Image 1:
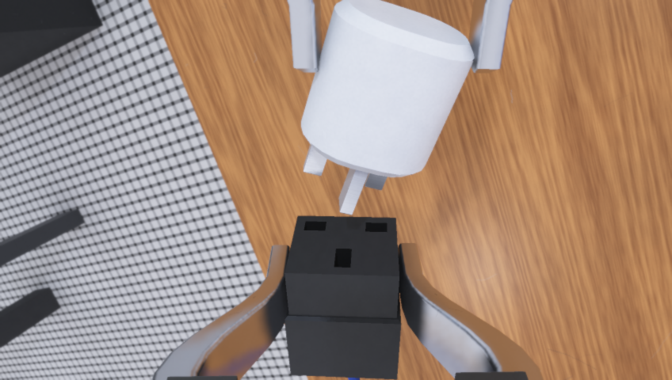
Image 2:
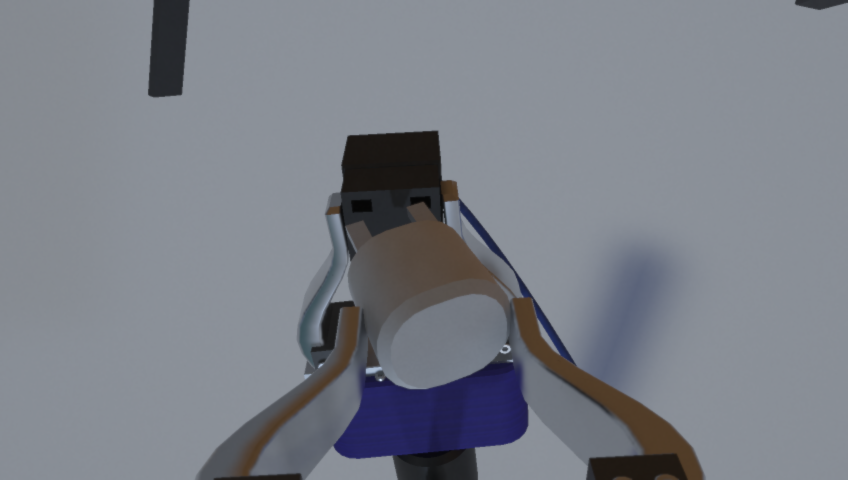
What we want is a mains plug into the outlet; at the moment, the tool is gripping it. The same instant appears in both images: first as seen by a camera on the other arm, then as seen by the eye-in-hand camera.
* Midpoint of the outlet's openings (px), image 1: (344, 243)
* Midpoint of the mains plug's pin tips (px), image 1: (343, 194)
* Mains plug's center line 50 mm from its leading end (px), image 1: (397, 51)
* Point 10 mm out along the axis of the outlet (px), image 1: (343, 220)
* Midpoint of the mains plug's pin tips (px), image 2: (390, 240)
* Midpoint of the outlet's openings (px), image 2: (393, 226)
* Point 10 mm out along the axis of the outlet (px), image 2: (392, 240)
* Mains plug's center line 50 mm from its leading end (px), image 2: (439, 323)
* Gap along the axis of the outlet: 17.3 mm
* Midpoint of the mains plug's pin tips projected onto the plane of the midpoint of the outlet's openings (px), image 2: (391, 215)
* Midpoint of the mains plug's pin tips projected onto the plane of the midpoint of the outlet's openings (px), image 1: (344, 235)
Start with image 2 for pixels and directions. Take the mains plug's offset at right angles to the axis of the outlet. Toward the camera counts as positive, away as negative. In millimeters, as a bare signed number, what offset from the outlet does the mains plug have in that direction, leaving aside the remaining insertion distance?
4.5
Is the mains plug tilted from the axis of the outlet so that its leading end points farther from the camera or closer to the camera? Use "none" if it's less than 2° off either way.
Farther
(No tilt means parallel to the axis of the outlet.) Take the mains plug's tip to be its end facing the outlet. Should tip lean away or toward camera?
toward
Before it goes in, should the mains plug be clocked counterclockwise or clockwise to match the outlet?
clockwise
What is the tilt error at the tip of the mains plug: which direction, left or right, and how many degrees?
Left, 17.8°
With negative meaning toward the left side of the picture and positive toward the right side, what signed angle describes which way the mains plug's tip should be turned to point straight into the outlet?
+17.8°
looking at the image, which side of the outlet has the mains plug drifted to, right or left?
left
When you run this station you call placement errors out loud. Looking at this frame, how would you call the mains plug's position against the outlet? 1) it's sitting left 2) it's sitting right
1
